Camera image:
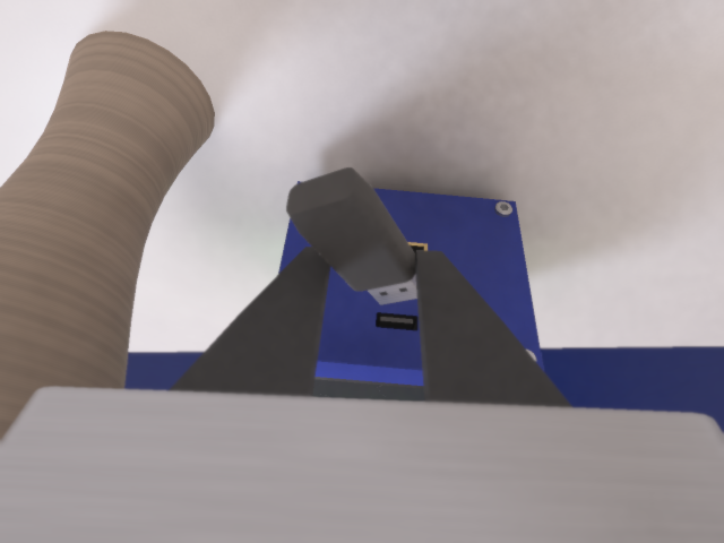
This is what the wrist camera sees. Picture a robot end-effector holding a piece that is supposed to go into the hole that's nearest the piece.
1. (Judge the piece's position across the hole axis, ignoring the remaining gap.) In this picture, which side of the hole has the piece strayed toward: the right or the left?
It has strayed toward the left.

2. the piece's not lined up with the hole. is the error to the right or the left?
to the left

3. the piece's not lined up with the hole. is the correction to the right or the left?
to the right

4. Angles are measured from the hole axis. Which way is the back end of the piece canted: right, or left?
It's canted left.

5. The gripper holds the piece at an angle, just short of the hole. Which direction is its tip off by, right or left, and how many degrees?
Right, 28 degrees

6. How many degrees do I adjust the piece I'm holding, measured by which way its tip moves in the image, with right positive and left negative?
-28°
